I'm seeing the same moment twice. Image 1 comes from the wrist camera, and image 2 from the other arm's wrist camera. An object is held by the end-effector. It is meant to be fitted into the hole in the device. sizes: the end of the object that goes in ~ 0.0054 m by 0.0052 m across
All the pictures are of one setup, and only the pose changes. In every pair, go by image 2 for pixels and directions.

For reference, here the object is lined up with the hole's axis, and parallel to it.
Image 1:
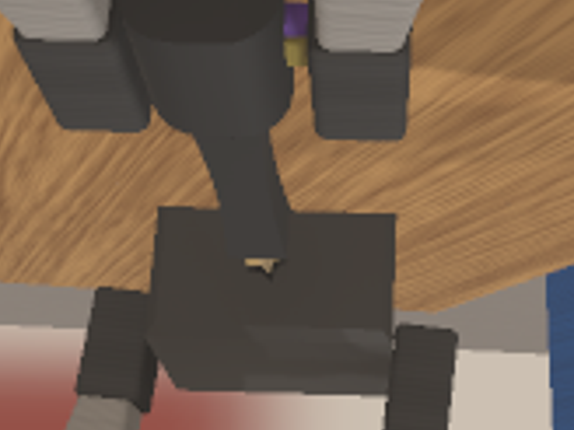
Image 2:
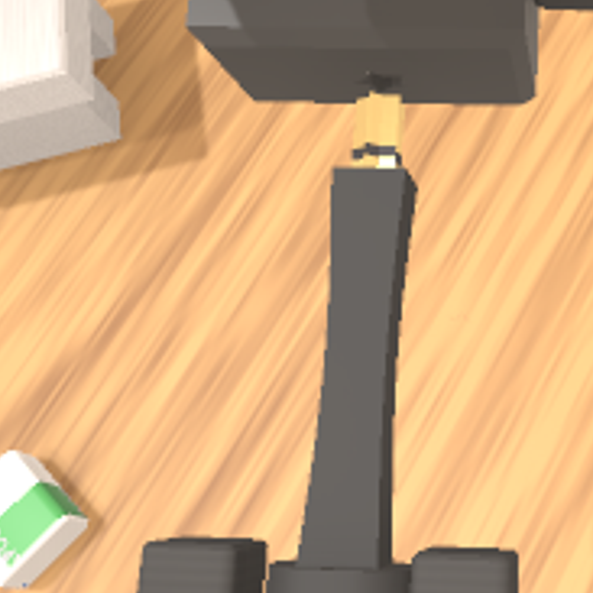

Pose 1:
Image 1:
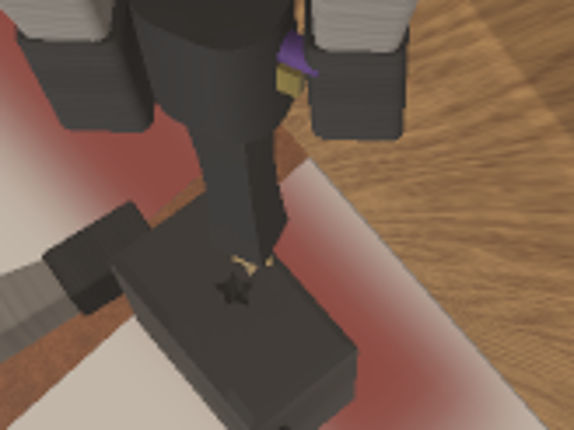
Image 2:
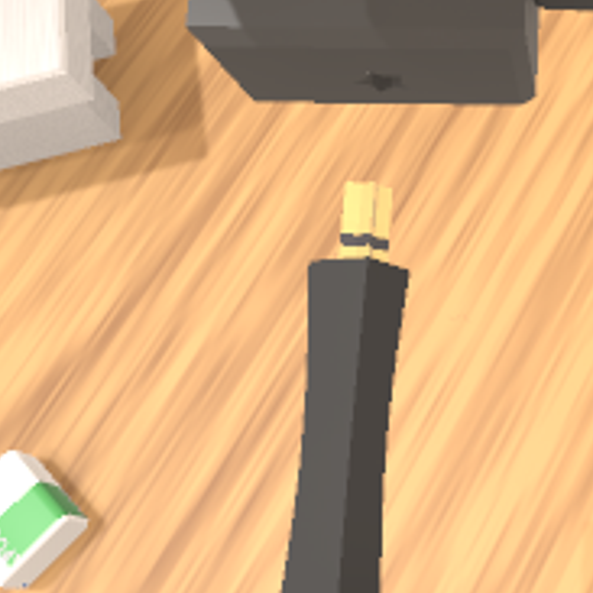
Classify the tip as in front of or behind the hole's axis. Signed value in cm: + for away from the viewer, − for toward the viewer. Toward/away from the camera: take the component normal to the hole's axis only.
0.34
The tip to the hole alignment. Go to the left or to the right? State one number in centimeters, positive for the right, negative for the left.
0.09
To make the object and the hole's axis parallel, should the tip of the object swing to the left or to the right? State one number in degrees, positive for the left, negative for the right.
0
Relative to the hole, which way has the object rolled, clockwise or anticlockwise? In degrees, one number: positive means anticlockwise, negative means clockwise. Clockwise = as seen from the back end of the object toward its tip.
25

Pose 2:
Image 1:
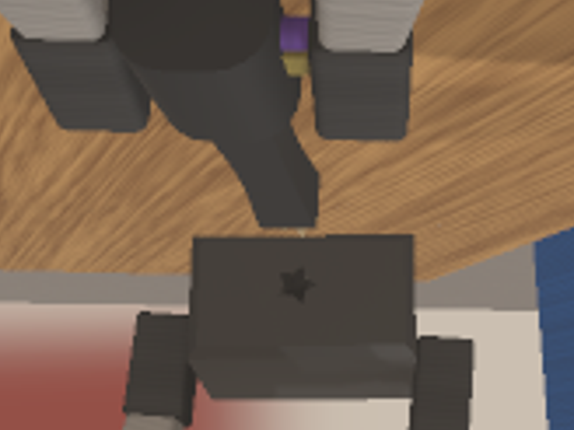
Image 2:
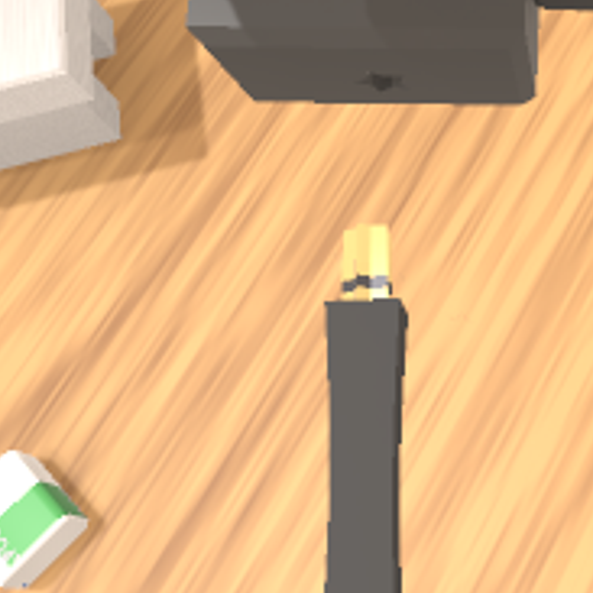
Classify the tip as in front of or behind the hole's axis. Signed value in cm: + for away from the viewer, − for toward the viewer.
0.47
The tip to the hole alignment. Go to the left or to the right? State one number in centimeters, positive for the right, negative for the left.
0.03
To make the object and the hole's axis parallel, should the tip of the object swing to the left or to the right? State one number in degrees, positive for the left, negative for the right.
-4
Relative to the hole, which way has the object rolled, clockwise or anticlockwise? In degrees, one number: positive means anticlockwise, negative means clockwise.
-3

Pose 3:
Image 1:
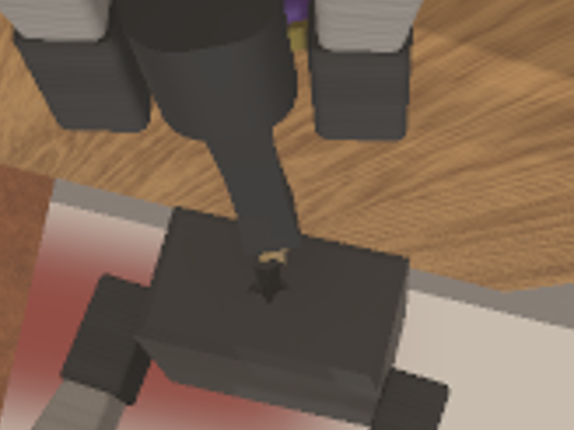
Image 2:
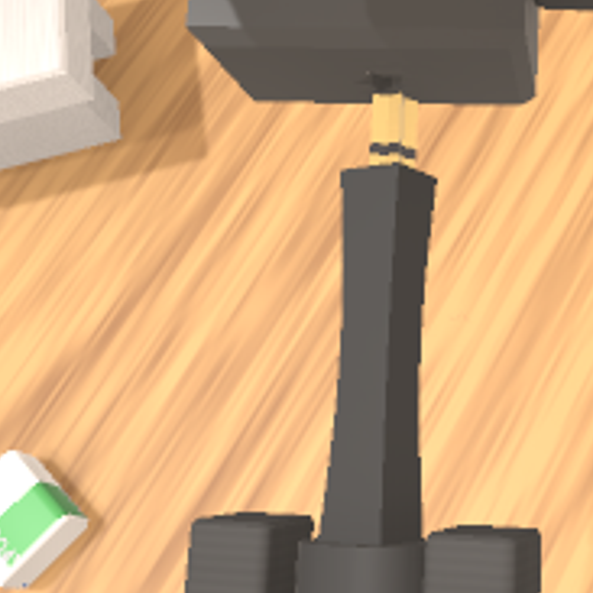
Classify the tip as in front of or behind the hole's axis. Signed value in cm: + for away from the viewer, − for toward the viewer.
0.50
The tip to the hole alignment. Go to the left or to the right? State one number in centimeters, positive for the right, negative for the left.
-0.13
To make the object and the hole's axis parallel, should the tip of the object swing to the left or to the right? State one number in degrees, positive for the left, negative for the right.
-1
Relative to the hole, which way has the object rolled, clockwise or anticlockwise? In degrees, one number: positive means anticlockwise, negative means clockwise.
24
